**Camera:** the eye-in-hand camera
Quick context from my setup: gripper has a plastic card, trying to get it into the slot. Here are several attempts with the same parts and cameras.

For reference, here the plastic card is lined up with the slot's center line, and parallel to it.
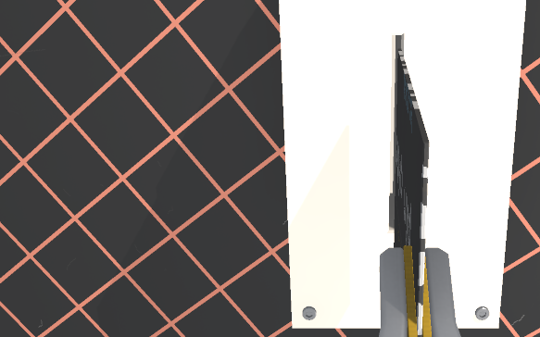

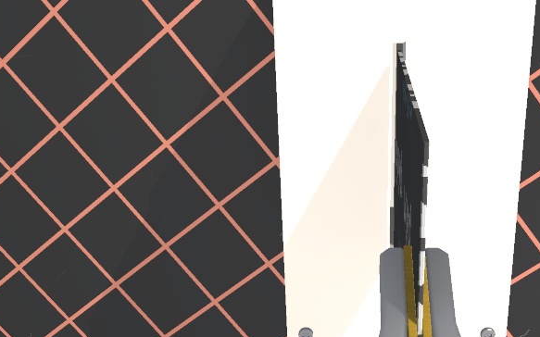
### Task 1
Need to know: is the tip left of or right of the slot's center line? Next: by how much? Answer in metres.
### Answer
0.000 m

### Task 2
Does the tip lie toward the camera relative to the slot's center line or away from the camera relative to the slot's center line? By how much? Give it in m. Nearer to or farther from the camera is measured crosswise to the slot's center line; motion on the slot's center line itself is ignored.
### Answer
0.000 m

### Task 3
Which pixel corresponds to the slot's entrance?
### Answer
(395, 152)

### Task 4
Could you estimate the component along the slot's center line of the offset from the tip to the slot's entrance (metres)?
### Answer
0.003 m

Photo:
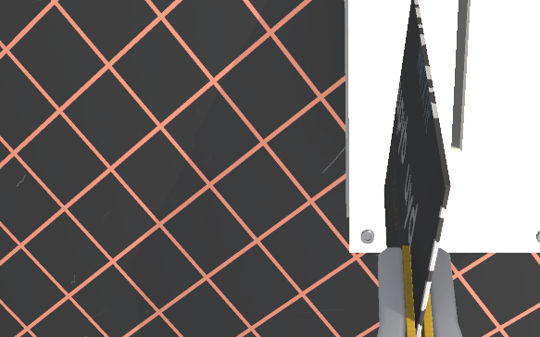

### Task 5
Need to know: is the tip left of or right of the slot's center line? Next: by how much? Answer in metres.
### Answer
Left, 0.018 m

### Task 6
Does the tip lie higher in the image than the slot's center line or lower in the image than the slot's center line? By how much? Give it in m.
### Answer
Lower, 0.008 m

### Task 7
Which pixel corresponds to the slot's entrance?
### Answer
(460, 50)

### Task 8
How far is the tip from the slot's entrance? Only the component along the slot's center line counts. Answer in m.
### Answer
Can't tell exactly when looking along the axis: roughly 0.019 to 0.043 m. A look from the side would settle it.

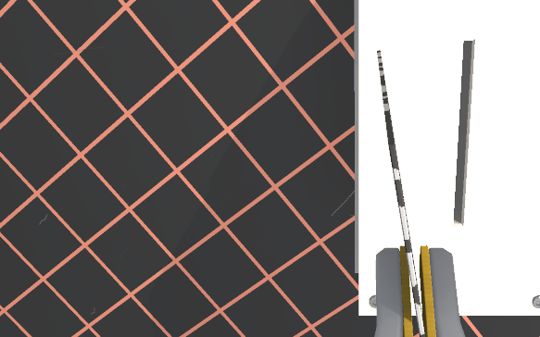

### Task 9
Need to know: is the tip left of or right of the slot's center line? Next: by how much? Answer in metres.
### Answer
Left, 0.019 m

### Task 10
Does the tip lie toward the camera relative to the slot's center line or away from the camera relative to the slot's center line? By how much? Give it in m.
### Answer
Toward, 0.010 m

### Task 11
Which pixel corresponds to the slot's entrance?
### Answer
(462, 137)

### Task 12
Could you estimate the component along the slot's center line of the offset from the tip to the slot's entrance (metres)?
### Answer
0.030 m

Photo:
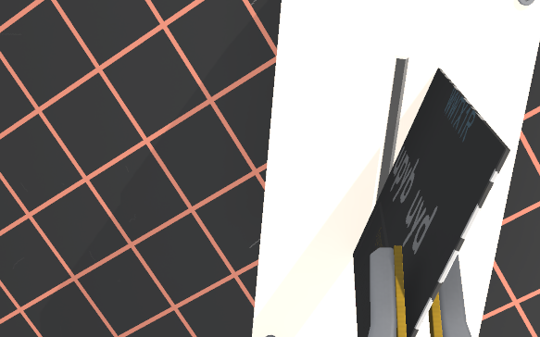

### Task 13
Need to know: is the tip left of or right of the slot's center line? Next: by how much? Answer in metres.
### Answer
Right, 0.003 m

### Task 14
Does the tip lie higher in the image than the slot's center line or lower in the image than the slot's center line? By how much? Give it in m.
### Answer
Higher, 0.001 m

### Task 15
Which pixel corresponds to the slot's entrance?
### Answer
(385, 167)

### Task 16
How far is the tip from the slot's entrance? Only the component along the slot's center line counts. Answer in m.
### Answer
Can't tell exactly when looking along the axis: roughly 0.000 to 0.018 m. A look from the side would settle it.

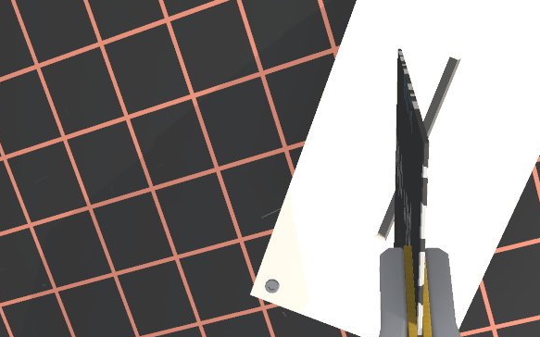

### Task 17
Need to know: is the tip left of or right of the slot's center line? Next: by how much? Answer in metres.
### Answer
Left, 0.005 m

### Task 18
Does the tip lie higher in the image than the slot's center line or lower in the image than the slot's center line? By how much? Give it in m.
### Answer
Higher, 0.003 m

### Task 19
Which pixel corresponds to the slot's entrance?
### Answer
(415, 151)

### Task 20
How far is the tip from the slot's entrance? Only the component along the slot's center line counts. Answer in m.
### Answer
Can't tell exactly when looking along the axis: roughly 0.018 to 0.043 m. A look from the side would settle it.
